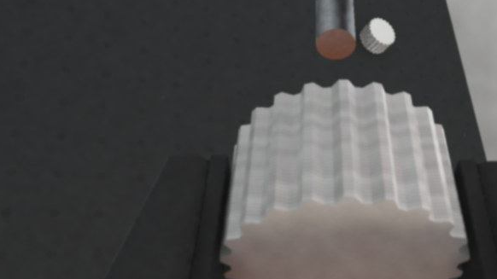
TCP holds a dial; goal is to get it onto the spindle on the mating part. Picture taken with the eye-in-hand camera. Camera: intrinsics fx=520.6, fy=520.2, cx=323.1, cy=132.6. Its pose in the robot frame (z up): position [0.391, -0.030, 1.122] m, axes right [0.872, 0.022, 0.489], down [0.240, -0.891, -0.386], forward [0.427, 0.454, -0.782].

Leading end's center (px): (340, 156)
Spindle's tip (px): (335, 44)
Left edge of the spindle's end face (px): (316, 45)
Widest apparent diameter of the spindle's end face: 40 px
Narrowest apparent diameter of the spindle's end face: 31 px
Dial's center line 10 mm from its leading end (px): (342, 214)
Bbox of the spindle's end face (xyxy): [316, 28, 355, 59]
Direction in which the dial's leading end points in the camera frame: [-0.01, -0.75, 0.66]
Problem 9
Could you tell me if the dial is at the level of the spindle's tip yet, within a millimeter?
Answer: No
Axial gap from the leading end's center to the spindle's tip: 27.3 mm
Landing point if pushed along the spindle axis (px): (336, 38)
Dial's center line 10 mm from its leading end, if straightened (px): (341, 215)
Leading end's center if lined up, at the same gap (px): (339, 162)
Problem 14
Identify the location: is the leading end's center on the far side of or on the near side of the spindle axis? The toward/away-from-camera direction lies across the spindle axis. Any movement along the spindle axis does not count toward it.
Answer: Near side
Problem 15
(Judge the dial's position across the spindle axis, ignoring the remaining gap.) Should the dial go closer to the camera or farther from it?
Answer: Farther
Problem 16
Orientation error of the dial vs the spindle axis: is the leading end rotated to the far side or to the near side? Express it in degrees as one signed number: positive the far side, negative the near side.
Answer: 1
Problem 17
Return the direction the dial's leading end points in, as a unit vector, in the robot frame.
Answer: [0.10, 0.97, -0.23]
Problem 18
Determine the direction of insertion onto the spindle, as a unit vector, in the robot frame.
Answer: [0.09, 0.97, -0.22]
